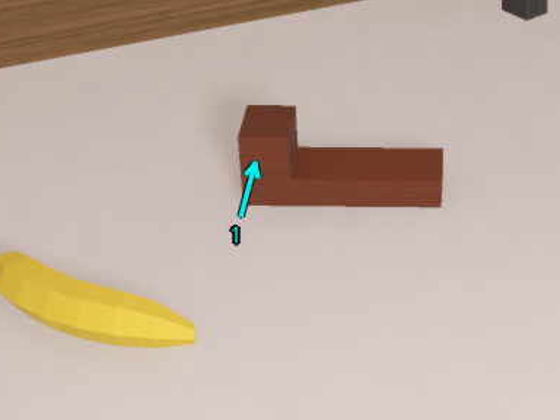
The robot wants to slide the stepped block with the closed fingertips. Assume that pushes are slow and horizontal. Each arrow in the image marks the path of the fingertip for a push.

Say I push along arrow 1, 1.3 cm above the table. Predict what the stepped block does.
It slides, and turns clockwise by about 30° (seen from above).

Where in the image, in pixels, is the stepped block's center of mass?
(323, 167)

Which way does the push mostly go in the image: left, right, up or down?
up

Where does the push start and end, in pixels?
From (241, 215) to (255, 163)
